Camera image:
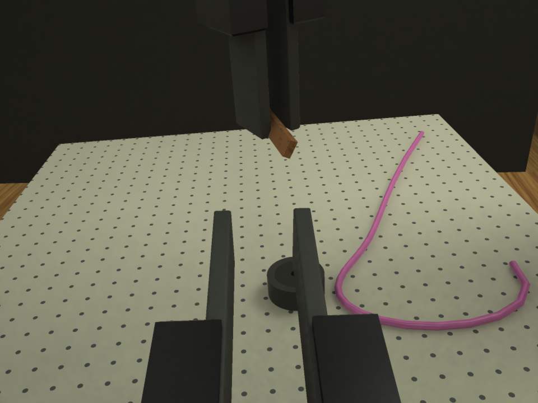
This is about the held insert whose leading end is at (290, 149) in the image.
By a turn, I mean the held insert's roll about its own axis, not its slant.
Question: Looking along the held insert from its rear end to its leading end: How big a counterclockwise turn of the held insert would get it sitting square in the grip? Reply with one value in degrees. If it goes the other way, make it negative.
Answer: -28

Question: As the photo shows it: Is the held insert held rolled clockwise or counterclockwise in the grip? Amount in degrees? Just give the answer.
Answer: 28 deg clockwise

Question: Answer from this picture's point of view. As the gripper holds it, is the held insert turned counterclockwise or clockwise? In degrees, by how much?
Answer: 28 deg clockwise

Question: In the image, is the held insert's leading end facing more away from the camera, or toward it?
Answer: toward

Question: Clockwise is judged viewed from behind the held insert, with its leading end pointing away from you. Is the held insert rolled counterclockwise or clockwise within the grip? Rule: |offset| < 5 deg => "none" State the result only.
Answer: counterclockwise
